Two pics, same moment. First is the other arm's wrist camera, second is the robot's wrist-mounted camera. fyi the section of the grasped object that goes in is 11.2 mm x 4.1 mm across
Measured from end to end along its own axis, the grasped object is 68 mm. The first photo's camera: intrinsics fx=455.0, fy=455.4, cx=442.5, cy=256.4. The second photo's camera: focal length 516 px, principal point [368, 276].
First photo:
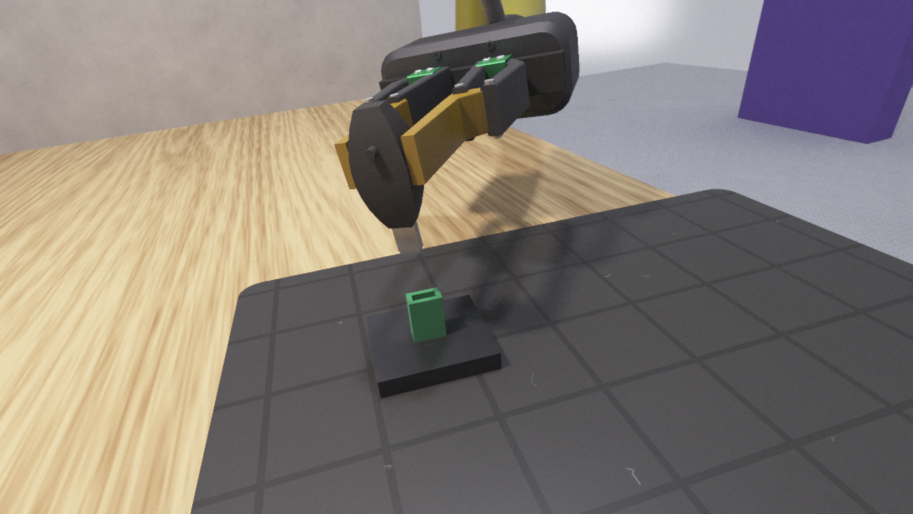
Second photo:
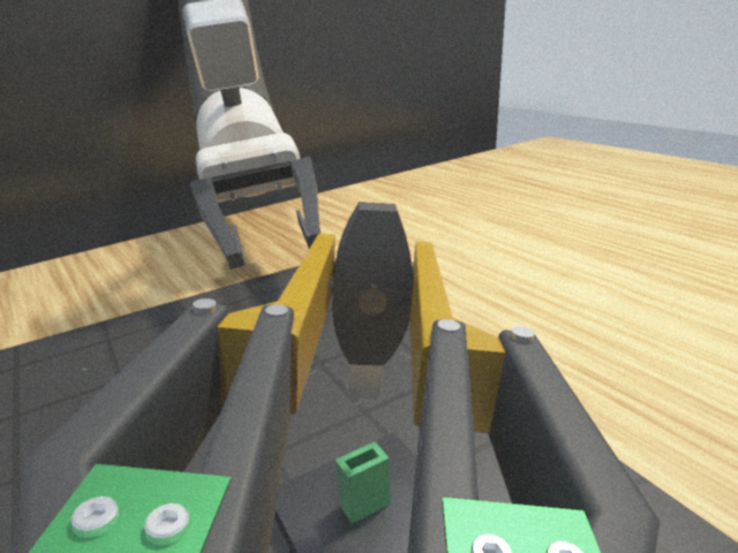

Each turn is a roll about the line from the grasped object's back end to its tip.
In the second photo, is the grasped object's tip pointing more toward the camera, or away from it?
away
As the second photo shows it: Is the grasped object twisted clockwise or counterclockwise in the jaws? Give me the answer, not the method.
counterclockwise
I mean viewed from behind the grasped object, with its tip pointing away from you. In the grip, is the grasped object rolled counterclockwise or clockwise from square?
counterclockwise
